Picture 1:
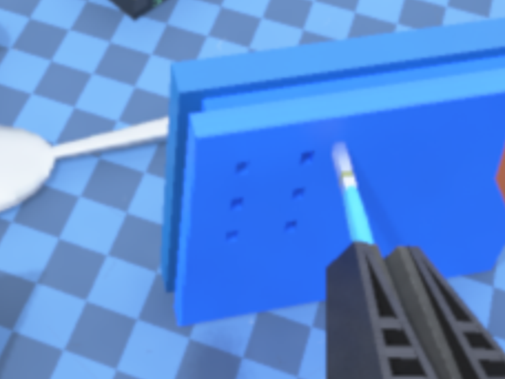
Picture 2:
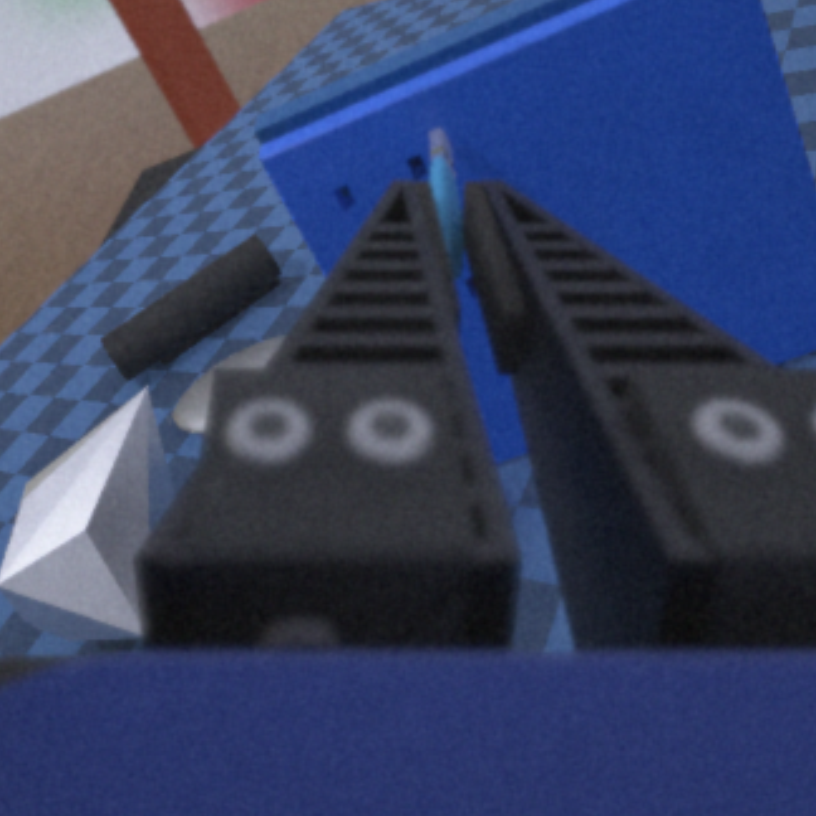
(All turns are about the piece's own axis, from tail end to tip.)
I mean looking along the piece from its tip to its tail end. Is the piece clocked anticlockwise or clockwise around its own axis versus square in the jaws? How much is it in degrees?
clockwise, 29°

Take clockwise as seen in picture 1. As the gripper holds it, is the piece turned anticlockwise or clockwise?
anticlockwise

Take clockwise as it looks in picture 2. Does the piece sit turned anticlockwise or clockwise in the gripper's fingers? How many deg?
anticlockwise, 29°
